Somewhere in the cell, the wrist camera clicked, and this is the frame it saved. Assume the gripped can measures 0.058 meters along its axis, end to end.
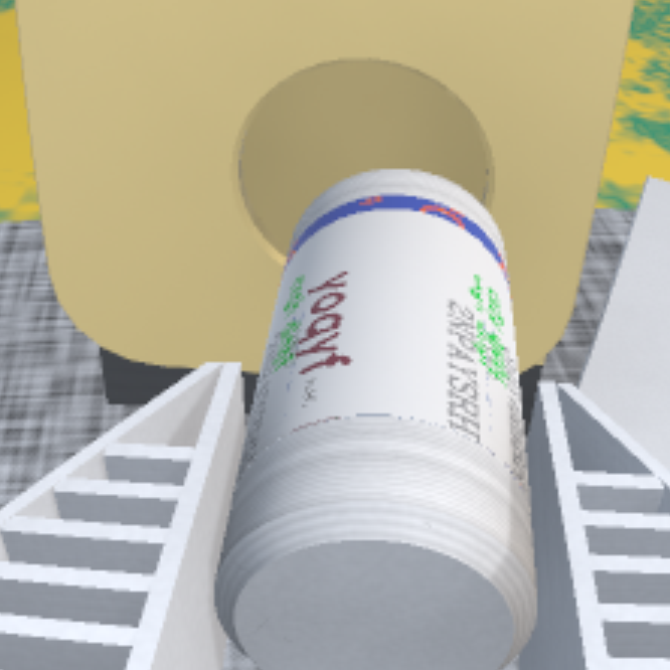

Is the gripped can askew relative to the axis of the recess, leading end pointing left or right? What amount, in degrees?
0 degrees
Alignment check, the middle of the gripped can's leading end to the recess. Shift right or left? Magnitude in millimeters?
Left, 5 mm
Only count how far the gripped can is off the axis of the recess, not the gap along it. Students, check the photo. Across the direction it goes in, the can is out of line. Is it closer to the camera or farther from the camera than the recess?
Farther
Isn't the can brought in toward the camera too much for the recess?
No
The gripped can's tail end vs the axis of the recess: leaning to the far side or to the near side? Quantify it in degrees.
0 degrees
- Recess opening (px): [362, 181]
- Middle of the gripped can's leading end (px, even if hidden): [397, 257]
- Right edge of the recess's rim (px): [487, 194]
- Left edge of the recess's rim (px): [237, 172]
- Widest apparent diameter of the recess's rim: 251 px
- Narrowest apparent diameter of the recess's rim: 220 px
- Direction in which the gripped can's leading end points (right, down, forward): [0.05, -0.68, 0.73]
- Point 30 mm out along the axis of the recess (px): [345, 305]
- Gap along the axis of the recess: 12 mm
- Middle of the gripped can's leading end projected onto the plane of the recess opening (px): [400, 212]
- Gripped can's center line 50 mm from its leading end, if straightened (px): [379, 557]
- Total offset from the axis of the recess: 7 mm
